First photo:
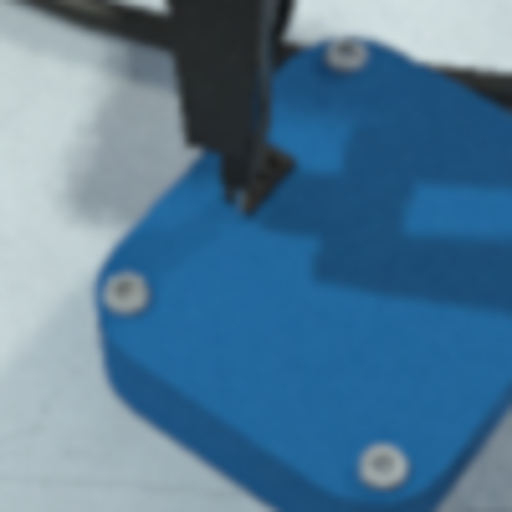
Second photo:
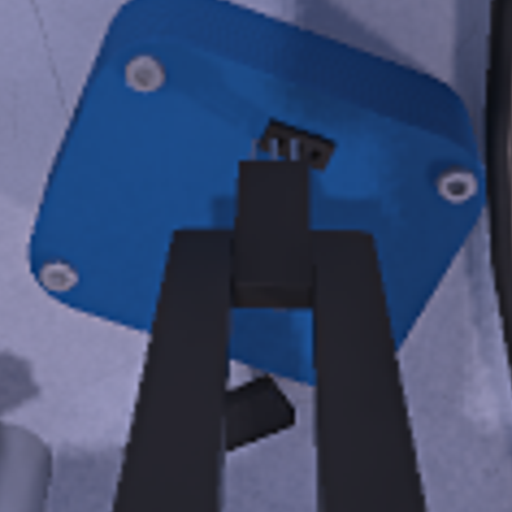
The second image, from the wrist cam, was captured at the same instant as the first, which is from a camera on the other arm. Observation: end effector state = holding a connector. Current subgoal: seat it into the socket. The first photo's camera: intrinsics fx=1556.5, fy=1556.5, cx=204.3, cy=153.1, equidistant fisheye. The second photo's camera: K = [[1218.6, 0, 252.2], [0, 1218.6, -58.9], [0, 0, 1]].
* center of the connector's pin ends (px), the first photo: (244, 193)
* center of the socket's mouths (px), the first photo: (260, 175)
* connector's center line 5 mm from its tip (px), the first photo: (245, 168)
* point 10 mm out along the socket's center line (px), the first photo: (262, 125)
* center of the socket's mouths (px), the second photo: (297, 148)
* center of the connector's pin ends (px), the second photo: (273, 141)
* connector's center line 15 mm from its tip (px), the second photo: (273, 214)
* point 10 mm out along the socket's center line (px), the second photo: (298, 196)
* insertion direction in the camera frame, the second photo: [0.02, -0.42, 0.91]
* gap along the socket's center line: 0.2 mm
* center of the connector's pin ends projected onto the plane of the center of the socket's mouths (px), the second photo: (273, 140)
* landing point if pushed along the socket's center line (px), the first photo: (244, 193)
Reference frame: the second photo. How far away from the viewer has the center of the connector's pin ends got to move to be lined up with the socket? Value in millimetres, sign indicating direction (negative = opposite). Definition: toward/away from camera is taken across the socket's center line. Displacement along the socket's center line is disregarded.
1.2
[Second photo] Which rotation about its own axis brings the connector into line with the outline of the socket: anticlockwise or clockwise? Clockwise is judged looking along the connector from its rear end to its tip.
clockwise
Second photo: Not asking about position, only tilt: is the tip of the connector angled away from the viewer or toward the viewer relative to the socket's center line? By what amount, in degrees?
0.0°
